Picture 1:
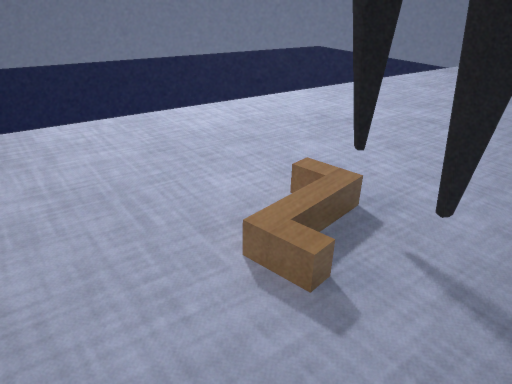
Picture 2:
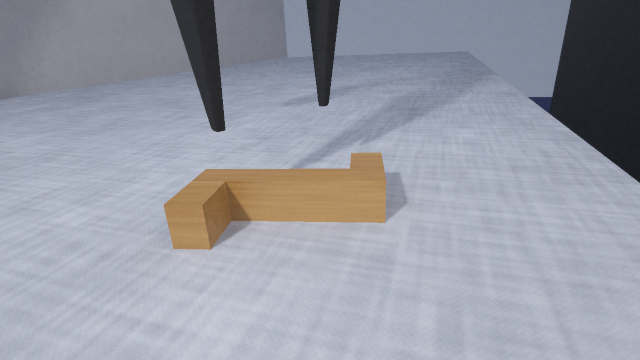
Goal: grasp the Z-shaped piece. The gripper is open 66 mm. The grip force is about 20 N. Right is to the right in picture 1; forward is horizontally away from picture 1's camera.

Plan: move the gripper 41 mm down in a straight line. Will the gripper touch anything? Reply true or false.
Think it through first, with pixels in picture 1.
Path of the gripper's tip: (394, 176) to (379, 251)
Height above the table: 37 mm to -4 mm
After 19 mm, a finger hits the Z-shaped piece at (355, 179).
Answer: true
